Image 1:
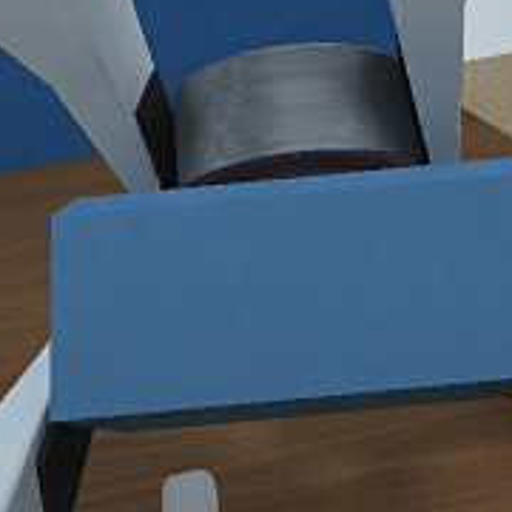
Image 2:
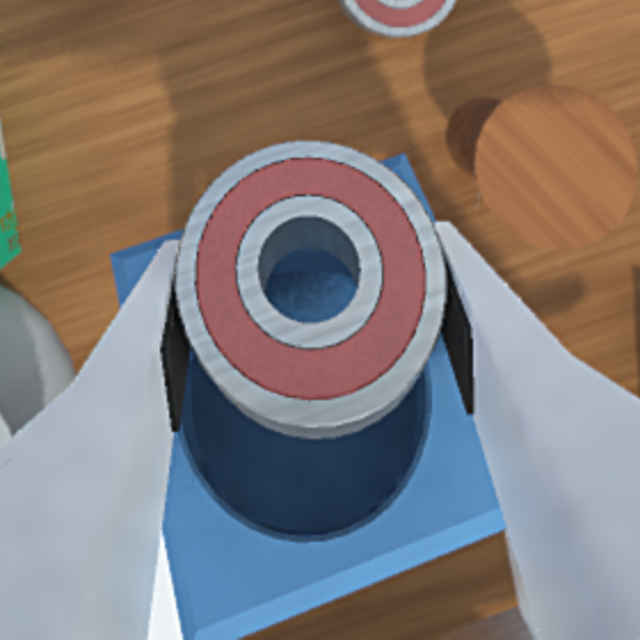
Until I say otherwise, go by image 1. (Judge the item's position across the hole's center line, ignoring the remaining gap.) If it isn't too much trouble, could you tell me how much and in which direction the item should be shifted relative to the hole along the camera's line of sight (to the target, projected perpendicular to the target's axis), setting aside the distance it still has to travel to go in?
9 mm toward the camera
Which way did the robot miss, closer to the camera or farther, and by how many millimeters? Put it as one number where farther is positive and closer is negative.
+9 mm
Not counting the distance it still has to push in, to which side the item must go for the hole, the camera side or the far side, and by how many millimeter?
To the camera side, 9 mm.
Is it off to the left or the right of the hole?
right
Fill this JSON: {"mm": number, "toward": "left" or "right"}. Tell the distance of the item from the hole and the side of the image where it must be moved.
{"mm": 5, "toward": "left"}
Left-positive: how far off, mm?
-5 mm
